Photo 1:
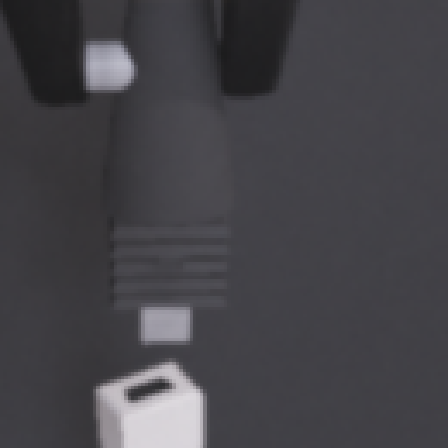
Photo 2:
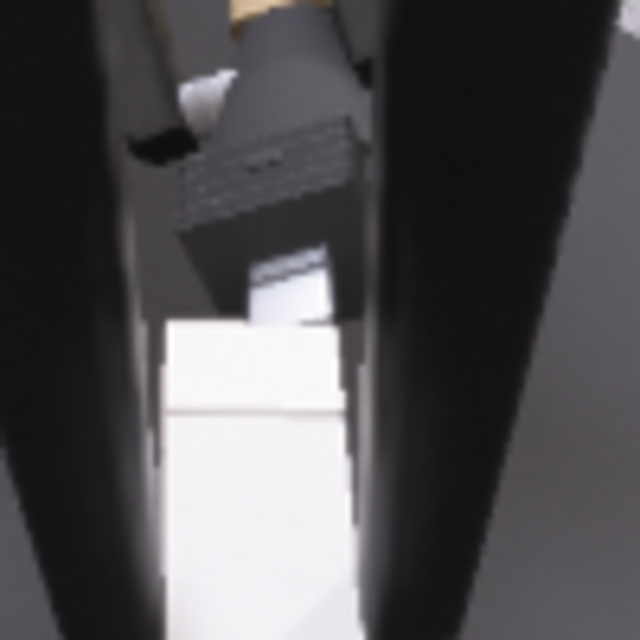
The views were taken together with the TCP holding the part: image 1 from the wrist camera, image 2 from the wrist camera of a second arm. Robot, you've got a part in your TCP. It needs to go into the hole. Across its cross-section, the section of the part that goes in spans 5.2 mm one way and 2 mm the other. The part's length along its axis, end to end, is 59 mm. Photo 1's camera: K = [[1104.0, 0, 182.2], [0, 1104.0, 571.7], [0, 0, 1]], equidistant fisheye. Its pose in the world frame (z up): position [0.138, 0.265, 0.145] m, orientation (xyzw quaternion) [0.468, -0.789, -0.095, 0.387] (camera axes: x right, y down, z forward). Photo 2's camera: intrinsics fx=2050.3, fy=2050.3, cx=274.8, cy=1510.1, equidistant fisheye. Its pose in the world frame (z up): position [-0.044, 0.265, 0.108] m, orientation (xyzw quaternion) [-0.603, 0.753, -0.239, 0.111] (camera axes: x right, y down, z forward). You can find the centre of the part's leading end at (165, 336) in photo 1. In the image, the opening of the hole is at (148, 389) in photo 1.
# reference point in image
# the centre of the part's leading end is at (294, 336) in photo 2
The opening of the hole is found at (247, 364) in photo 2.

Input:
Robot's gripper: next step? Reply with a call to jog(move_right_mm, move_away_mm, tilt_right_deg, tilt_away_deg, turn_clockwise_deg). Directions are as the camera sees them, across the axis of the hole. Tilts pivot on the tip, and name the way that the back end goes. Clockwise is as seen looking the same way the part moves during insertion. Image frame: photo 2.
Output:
jog(-3.0, -1.9, -2, 1, -25)
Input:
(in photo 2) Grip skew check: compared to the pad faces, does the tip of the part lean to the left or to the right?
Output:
Left
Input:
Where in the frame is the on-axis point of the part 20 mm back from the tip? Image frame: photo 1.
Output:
(167, 180)
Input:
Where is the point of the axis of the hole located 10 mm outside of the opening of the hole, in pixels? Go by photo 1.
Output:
(144, 316)
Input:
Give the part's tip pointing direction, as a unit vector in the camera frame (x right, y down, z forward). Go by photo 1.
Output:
[-0.02, 0.67, 0.74]
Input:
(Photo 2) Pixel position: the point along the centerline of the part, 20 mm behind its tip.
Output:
(291, 172)
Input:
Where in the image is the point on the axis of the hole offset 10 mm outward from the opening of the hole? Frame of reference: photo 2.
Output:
(243, 275)
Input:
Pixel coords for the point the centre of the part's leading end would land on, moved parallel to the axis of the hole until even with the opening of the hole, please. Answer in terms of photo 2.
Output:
(297, 384)
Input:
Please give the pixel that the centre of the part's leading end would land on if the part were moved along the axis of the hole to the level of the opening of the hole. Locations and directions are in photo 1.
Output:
(166, 373)
